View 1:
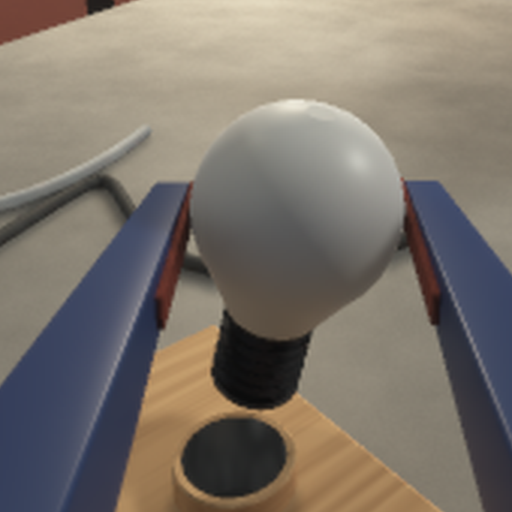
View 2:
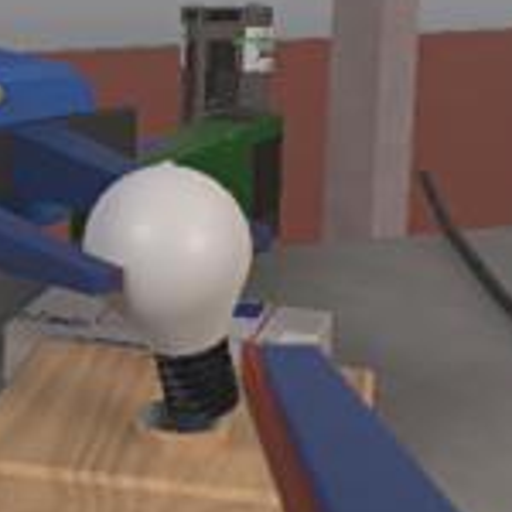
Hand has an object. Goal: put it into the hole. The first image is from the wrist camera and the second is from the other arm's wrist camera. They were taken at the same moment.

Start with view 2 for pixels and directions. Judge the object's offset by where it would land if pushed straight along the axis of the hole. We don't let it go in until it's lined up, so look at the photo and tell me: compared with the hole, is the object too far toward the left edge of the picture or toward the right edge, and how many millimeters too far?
Toward the right edge, 5.1 mm
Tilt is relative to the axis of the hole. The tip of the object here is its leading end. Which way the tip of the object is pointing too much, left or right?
It points too much to the right.
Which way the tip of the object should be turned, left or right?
It should be turned to the left.
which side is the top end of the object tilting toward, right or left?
left
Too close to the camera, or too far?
Too close.
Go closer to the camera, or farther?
Farther.
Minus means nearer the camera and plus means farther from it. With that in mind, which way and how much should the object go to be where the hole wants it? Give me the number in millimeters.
+10.3 mm
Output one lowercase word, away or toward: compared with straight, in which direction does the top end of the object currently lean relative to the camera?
toward
